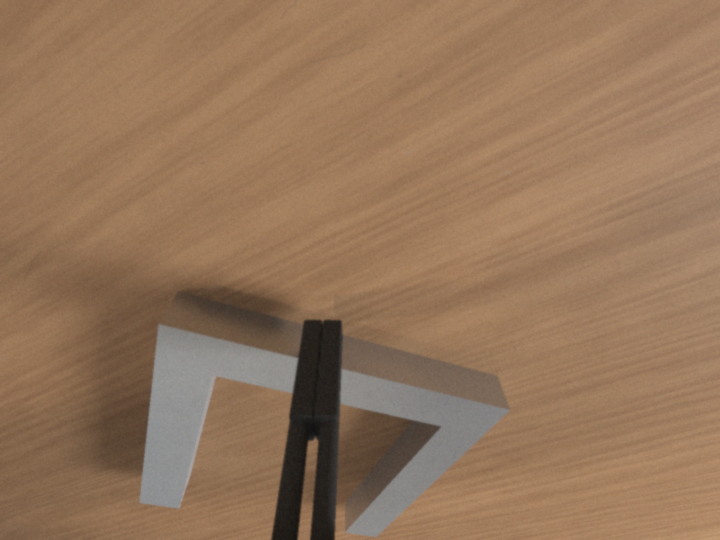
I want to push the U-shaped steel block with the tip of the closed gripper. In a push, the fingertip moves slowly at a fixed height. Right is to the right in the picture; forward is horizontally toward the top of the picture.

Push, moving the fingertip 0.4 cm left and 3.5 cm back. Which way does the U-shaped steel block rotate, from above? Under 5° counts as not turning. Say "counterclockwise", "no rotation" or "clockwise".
no rotation
